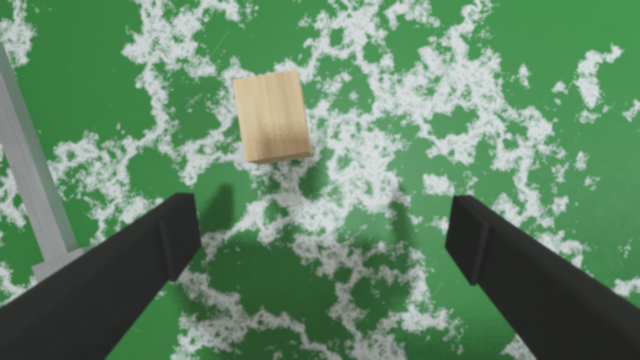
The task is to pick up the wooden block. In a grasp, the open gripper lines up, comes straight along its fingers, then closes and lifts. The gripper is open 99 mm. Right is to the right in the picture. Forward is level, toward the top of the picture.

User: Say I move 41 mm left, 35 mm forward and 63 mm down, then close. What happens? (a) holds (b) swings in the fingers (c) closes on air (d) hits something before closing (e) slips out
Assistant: a
